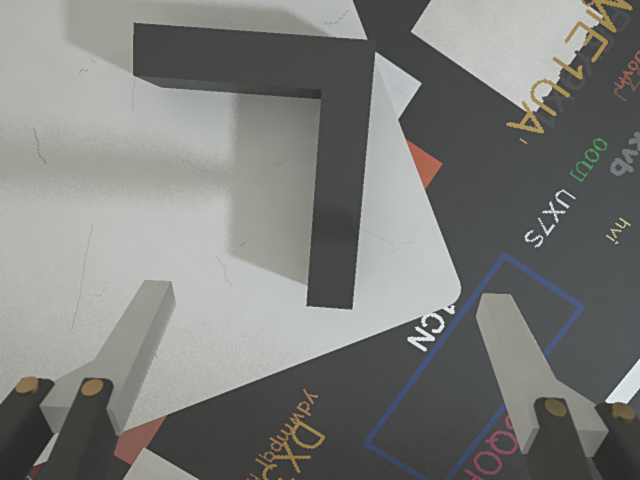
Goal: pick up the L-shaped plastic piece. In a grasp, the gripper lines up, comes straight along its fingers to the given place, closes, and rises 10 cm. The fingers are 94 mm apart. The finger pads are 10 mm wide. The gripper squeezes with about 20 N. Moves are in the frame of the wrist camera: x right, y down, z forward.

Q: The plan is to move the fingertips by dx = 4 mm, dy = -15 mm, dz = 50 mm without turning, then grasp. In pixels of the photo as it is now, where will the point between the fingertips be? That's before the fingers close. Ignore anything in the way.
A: (333, 247)

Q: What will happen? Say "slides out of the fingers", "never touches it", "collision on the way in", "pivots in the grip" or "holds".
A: holds

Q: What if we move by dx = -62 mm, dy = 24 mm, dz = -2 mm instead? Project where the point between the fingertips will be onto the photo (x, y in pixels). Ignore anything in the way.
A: (121, 380)

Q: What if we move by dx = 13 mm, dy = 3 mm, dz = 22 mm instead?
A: (361, 299)

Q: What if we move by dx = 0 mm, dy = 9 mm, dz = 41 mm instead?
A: (324, 308)

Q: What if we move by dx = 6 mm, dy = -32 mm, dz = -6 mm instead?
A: (345, 193)

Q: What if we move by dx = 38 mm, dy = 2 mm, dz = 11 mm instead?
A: (440, 303)

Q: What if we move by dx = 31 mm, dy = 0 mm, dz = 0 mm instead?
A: (427, 299)

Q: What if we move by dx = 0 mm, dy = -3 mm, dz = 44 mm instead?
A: (324, 278)

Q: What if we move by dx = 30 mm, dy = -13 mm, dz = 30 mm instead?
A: (406, 255)
